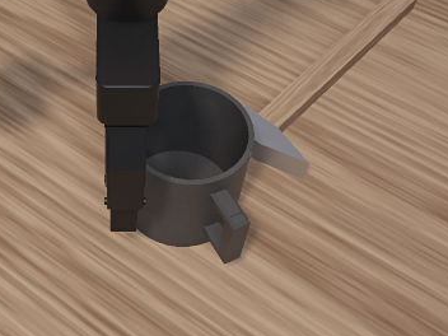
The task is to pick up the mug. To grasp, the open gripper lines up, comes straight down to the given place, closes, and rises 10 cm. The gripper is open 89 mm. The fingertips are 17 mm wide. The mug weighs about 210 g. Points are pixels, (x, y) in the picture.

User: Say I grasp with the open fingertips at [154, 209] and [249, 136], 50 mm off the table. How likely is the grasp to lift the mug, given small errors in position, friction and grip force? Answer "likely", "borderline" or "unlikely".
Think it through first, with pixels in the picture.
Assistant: Way in: clear.
The fingers overlap it by 30 mm from their tips.
Width at the pads: 79 mm
Once gripped, the pads press on it about 10° from head-on.
Weight: about 210 g
Center of mass: [186, 177], 12 mm horizontally from the middle of where it's gripped
The pads can hold that.
Answer: likely
